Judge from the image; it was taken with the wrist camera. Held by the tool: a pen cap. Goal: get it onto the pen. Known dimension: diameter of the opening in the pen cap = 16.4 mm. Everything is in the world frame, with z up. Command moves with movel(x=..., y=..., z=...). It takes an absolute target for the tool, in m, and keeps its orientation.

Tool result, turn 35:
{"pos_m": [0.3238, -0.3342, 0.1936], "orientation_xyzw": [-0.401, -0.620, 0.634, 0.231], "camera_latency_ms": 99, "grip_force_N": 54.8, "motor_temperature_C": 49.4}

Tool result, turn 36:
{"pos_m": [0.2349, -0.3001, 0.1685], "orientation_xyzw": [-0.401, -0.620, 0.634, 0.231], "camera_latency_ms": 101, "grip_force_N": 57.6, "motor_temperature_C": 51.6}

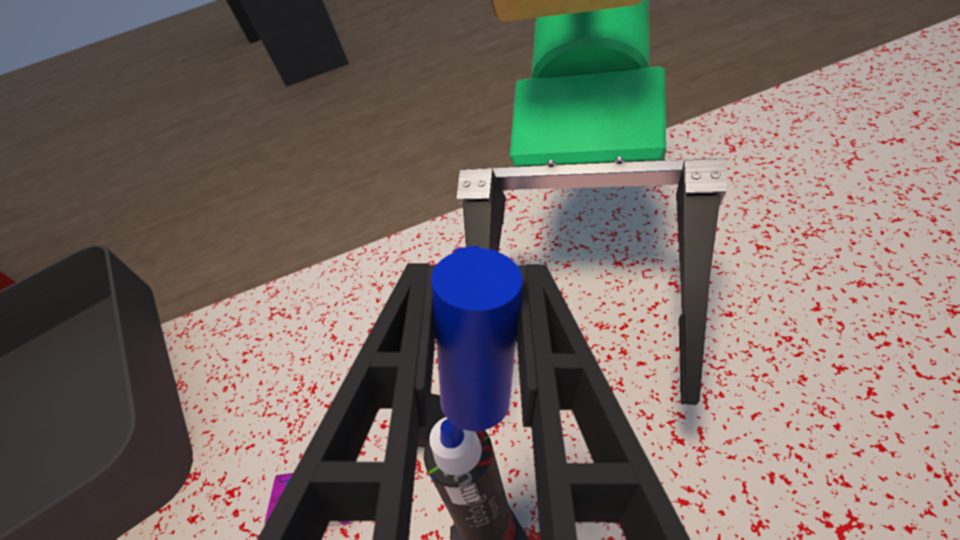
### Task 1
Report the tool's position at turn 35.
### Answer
[0.3238, -0.3342, 0.1936]
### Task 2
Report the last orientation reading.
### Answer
[-0.401, -0.620, 0.634, 0.231]
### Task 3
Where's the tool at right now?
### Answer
[0.2349, -0.3001, 0.1685]
